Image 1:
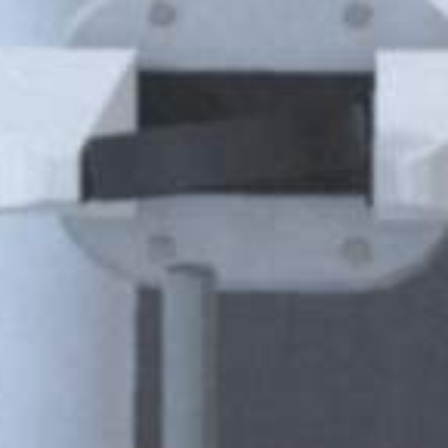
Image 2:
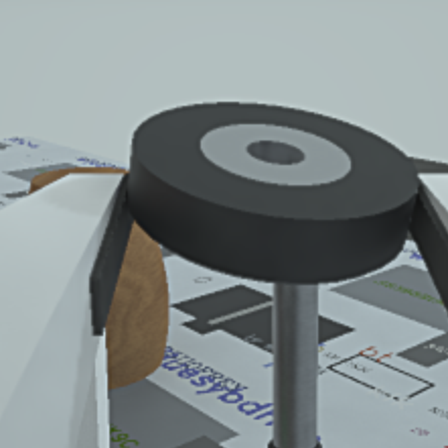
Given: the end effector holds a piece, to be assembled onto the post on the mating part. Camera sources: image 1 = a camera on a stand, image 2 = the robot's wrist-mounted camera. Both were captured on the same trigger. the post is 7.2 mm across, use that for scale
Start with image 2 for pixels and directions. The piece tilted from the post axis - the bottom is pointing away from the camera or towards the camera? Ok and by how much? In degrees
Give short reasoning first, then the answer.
If it were straight, the piece would be seen about 75° from end-on
It's seen about 64° from end-on
Its rear end leans 75 - 64 = 11° towards the camera, so its bottom points away from the camera
Final answer: 11° away

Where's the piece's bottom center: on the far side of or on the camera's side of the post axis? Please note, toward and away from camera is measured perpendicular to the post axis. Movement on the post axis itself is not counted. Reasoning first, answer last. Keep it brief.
Image 2: bottom at (266, 213), post at (296, 250)
Image 1: bottom at (230, 187), post at (190, 268)
Let g be the gap along the axis, d the offset away from image 2's camera, and s the offset to the right in image 2
s ≈ -4.4 mm
In image 2 it looks 5.2 mm out along the axis: 0.95 g + 0.3 d + 0.01 s = 5.2
In image 1 it looks 11.4 mm out along the axis: 0.97 g - 0.24 d + 0.03 s = 11.4
Solving: g = 9.1 mm, d = -11.3 mm
Final answer: camera's side

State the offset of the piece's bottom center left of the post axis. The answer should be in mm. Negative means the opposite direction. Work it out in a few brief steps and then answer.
Bottom at (266, 213), post at (296, 250)
Gap along the axis ≈ 9.0 mm
Pushed straight on, it lands at (266, 274)
Its miss has a component of 29.5 px left
Scale that way ≈ 6.67 px/mm
Offset = 29.5 / 6.67 = 4.4 mm
Final answer: 4.4

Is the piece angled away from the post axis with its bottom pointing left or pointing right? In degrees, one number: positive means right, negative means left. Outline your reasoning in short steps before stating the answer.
Bottom at (266, 213)
10 mm back along its center line: (276, 148)
If it were straight, that would be at (266, 143)
The difference has a component of 10.3 px right
At about 7.24 px/mm, that's 10.3 / 7.24 = 1.4 mm
Its rear end leans asin(1.4 / 10) = 8° that way, so its bottom points left
Final answer: -8

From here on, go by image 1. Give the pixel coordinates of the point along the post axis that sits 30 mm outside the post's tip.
(190, 55)

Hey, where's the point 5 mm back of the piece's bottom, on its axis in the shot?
(226, 152)

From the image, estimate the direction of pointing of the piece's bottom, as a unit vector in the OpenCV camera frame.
[0.11, 0.99, -0.10]

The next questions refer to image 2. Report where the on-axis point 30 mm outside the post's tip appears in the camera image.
(297, 57)

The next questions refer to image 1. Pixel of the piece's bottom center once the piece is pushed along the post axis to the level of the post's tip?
(230, 249)

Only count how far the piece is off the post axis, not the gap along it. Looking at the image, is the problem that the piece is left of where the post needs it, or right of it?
It's right of it.

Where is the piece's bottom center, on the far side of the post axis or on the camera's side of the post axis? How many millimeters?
10.9 mm to the far side

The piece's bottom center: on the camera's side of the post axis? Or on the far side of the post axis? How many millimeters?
10.9 mm to the far side
